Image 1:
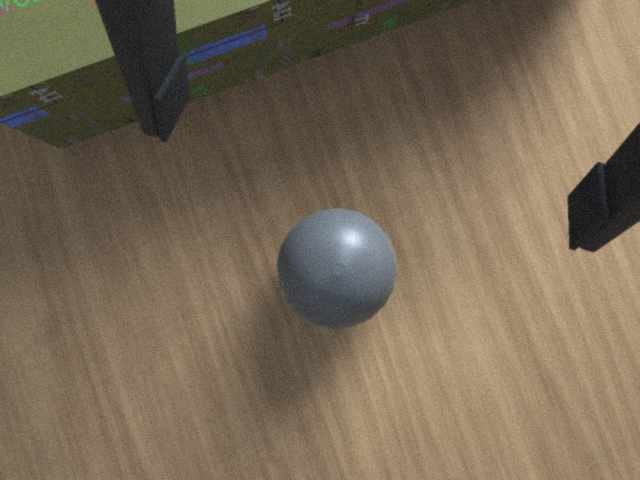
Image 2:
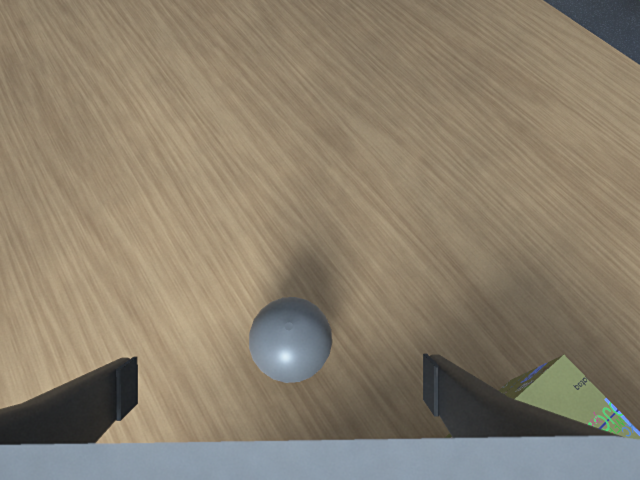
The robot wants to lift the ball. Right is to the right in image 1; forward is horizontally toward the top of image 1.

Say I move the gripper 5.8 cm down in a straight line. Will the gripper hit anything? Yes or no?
Yes
